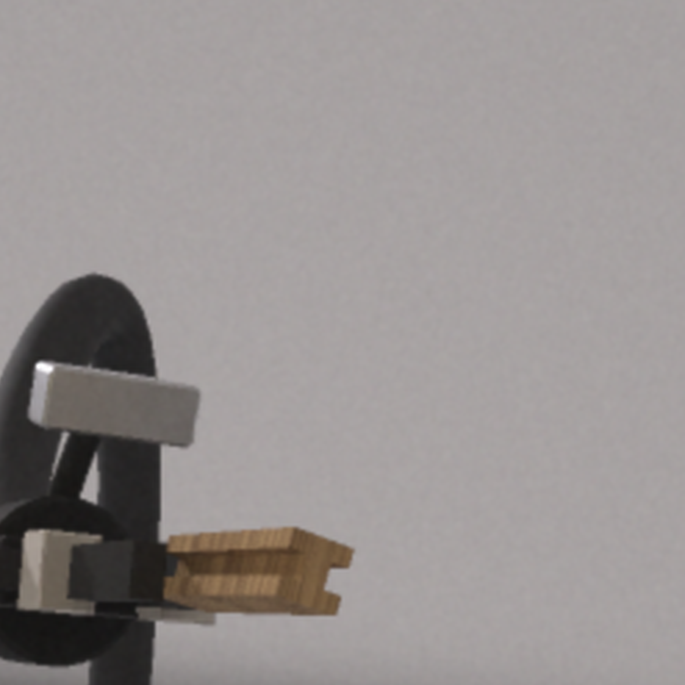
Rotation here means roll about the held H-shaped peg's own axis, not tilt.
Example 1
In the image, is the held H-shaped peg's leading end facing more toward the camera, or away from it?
toward
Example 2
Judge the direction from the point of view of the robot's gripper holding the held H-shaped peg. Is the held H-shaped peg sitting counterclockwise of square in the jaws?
yes
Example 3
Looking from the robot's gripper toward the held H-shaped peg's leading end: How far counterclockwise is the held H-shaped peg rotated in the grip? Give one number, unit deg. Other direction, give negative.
12.1
